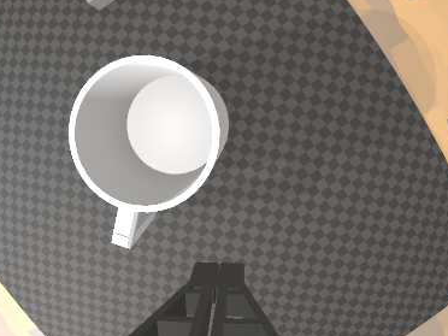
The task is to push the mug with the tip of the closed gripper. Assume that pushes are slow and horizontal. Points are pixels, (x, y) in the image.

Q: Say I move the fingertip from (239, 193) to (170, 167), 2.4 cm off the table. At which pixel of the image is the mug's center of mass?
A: (160, 137)

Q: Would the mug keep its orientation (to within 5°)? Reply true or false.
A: false
